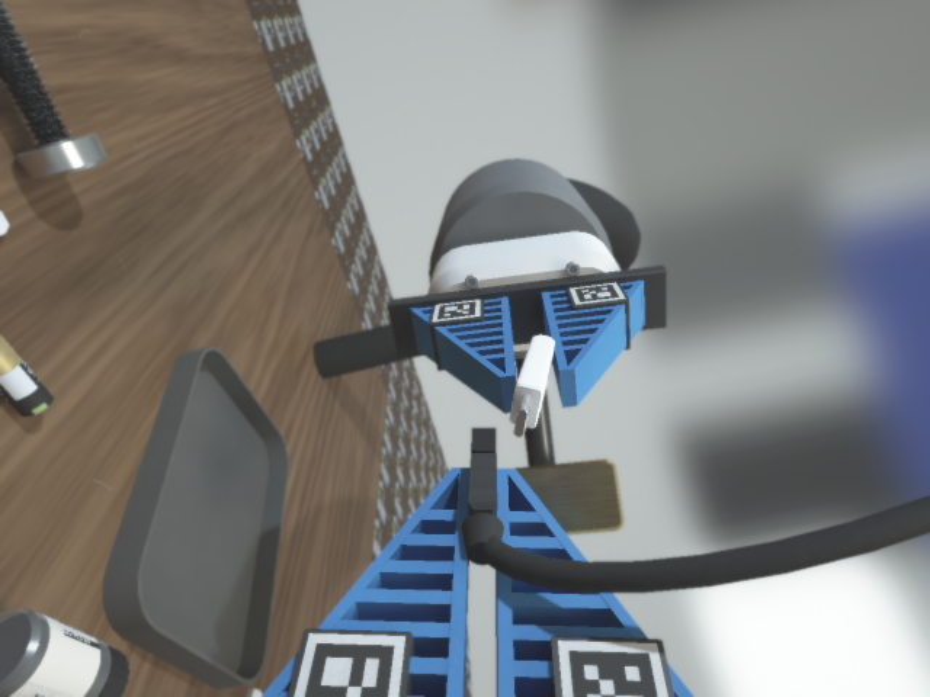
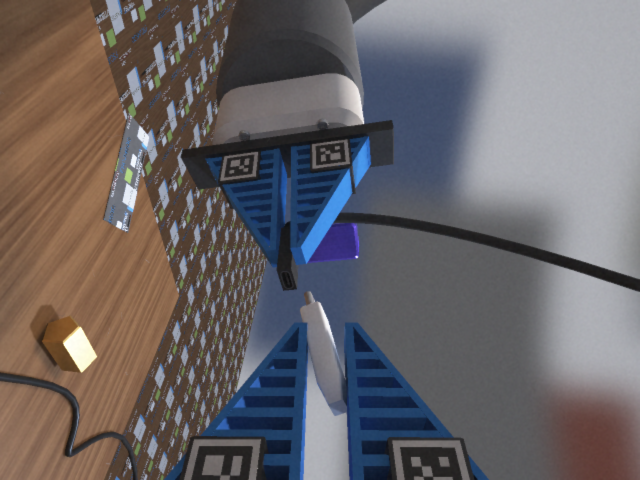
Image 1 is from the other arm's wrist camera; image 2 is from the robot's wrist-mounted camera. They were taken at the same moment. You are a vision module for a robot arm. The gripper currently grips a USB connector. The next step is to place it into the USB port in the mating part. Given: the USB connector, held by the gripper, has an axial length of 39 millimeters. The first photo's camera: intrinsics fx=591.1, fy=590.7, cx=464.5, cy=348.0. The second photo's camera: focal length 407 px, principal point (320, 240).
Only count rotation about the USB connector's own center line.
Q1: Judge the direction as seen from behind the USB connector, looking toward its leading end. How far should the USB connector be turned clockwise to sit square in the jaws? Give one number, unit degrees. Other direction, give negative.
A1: 15
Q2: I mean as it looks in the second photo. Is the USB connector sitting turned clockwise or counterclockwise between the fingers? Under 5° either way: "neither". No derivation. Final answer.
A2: Counterclockwise
